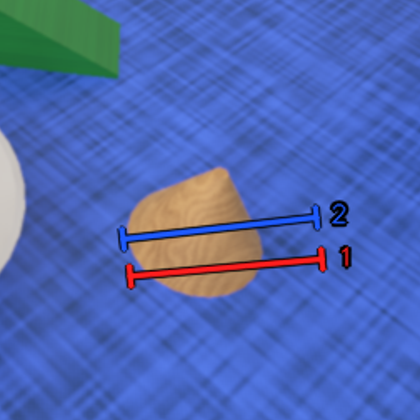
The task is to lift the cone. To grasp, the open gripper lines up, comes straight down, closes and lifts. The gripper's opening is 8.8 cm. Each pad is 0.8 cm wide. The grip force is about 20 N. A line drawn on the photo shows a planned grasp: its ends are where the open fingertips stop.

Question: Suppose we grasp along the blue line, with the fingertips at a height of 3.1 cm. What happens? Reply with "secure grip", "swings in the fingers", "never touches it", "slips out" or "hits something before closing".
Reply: slips out
